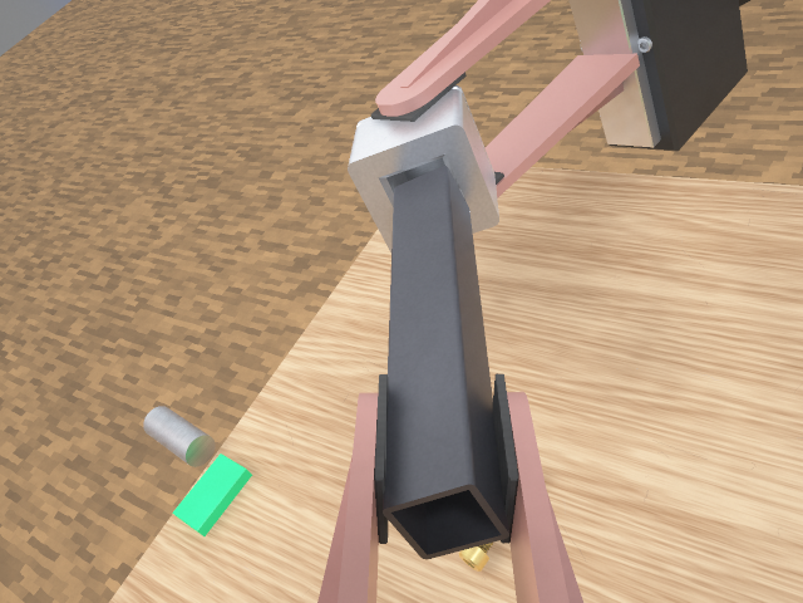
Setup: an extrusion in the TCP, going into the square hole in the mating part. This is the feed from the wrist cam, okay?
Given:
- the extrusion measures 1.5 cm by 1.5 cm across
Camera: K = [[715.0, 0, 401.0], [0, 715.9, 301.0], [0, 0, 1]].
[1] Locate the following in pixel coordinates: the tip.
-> [432, 200]

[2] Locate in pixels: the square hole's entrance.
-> [425, 195]

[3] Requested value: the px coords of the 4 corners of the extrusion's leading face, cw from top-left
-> [392, 188], [446, 164], [471, 211], [418, 233]

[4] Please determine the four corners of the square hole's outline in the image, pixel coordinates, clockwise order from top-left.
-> [385, 180], [442, 160], [463, 209], [409, 227]

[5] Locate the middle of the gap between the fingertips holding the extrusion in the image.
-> [440, 407]

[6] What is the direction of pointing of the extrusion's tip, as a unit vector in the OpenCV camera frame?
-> [0.01, -0.63, 0.78]

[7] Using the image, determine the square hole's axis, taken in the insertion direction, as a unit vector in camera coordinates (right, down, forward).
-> [0.05, -0.64, 0.77]

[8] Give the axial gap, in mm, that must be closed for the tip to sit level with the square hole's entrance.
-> 3.2 mm

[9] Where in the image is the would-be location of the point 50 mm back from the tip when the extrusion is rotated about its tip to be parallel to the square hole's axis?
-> [428, 332]

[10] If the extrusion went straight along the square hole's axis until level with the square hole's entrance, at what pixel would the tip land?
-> [432, 193]

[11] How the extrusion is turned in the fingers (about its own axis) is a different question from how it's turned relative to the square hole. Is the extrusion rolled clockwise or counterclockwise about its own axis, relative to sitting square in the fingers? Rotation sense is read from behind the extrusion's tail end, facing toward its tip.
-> Counterclockwise

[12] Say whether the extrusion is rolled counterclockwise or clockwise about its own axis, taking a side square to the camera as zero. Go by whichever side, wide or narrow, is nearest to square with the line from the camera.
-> Counterclockwise

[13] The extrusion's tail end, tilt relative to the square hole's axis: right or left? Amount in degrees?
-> Right, 2 degrees

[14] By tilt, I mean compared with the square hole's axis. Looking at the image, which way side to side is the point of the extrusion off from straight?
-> Left

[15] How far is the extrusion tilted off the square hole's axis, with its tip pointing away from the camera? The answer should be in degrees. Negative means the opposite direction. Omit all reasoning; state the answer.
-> +1

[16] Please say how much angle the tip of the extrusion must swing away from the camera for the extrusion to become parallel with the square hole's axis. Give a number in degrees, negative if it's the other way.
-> -1

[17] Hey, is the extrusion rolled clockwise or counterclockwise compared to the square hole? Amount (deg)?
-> Counterclockwise, 4 degrees

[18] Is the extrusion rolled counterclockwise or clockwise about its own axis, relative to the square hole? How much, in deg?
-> Counterclockwise, 4 degrees

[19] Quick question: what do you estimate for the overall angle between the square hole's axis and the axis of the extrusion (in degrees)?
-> 2 degrees
